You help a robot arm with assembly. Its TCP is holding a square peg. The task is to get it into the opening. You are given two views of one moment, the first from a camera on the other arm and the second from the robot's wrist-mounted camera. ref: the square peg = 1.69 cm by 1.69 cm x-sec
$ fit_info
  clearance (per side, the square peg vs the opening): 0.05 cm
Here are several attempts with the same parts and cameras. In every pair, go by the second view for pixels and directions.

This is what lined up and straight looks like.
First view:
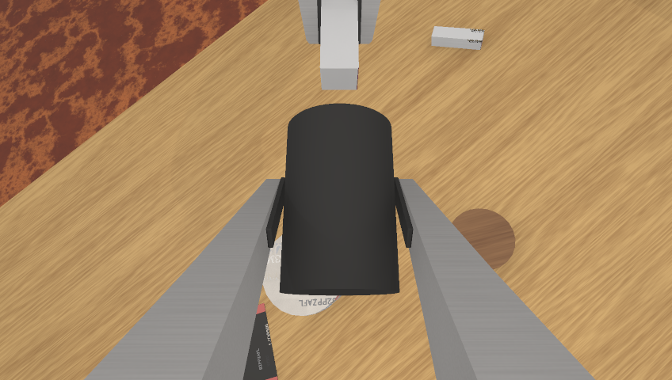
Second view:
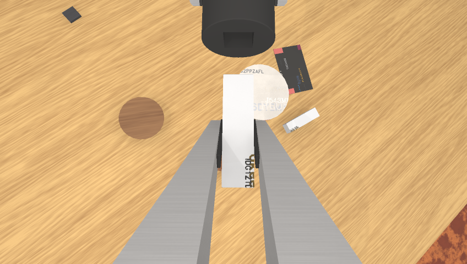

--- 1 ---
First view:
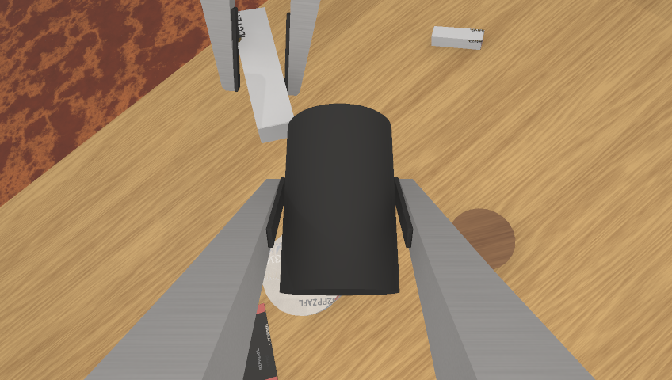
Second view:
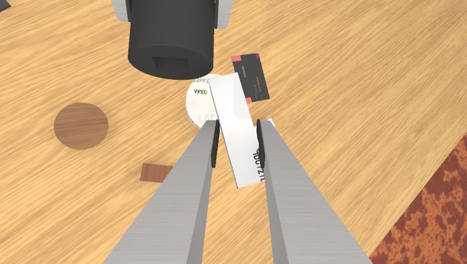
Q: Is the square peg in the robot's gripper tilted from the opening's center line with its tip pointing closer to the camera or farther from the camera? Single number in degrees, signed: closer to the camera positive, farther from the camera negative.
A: -5
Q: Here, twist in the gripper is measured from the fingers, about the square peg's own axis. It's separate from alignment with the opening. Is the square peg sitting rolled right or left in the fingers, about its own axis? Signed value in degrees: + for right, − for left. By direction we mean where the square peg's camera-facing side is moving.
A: 3
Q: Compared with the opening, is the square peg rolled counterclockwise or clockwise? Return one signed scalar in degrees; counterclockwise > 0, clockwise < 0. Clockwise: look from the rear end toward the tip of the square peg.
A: 5
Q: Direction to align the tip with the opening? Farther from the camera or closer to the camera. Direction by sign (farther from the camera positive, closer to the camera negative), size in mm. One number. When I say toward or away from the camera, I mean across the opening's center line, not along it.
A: -10.0
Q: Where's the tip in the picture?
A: [223, 81]
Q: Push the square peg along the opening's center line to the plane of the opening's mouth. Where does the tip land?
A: [223, 75]
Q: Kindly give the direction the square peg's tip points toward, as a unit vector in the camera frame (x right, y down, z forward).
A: [-0.27, -0.94, 0.21]
